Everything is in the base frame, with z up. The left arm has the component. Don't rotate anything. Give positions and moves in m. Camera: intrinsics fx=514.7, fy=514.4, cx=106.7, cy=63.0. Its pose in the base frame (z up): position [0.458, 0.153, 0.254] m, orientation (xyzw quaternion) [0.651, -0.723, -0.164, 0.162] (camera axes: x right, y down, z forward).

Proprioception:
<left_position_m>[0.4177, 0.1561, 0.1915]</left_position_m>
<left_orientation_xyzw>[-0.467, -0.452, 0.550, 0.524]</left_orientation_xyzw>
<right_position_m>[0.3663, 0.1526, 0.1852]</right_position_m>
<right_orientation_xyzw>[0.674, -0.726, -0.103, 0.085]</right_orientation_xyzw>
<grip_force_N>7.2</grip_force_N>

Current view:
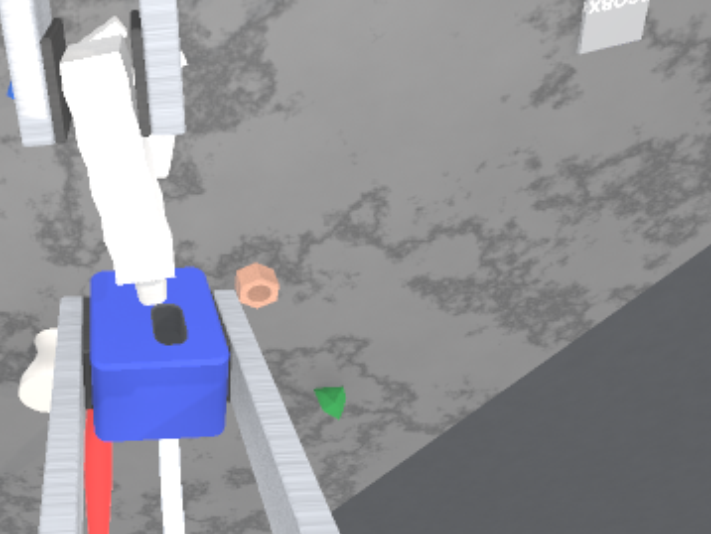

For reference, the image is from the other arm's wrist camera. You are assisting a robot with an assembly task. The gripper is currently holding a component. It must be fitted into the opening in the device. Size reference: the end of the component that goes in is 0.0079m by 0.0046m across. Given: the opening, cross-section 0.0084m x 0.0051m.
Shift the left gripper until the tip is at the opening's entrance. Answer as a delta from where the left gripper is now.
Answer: [-0.0086, -0.0021, 0.0004]
